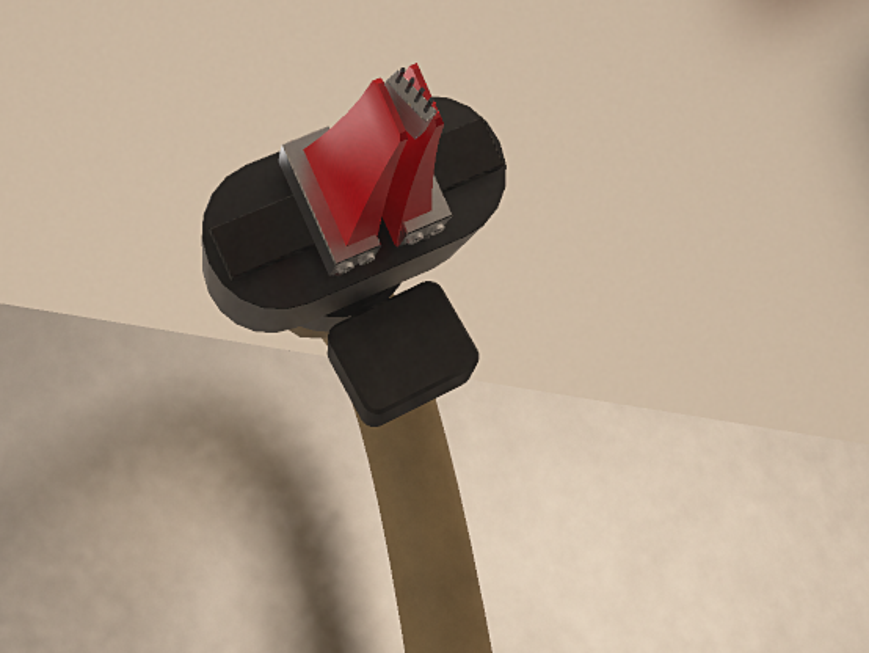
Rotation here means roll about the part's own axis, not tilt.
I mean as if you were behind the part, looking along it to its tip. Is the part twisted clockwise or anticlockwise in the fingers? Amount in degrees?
21° clockwise

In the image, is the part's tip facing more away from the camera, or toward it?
toward
